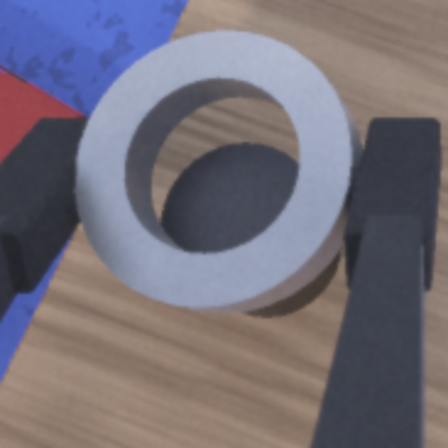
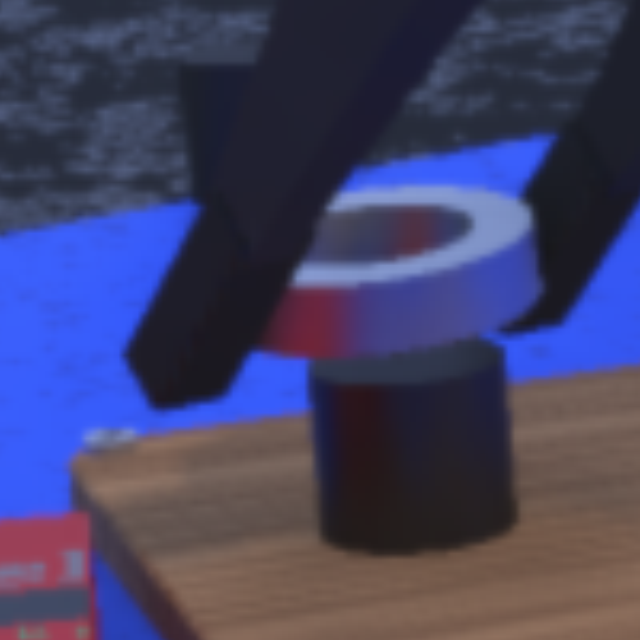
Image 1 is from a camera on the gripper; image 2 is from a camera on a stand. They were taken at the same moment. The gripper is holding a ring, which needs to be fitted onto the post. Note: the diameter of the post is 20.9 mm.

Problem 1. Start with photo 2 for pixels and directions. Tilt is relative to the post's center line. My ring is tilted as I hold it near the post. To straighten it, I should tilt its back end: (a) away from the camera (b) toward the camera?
a

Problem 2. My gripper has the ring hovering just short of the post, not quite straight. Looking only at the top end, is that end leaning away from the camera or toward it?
Toward the camera.
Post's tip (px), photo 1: (240,219)
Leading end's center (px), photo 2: (380,307)
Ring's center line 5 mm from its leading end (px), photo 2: (374,262)
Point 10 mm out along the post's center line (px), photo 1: (219,202)

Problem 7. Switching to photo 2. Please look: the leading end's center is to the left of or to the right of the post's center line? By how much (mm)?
Left, 2.3 mm

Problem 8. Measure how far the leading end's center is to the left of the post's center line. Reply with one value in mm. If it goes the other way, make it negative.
2.3
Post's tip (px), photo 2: (406,358)
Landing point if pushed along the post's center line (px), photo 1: (243,187)

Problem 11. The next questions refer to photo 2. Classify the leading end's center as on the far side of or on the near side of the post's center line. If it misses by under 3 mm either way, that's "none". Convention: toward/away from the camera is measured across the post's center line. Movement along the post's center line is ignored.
Far side

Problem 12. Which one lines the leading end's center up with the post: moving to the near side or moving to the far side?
Near side
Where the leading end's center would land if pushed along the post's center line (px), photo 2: (383,351)
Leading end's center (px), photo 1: (233,178)
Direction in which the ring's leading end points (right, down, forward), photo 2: [0.07, 0.95, 0.30]
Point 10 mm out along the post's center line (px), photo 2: (399,266)
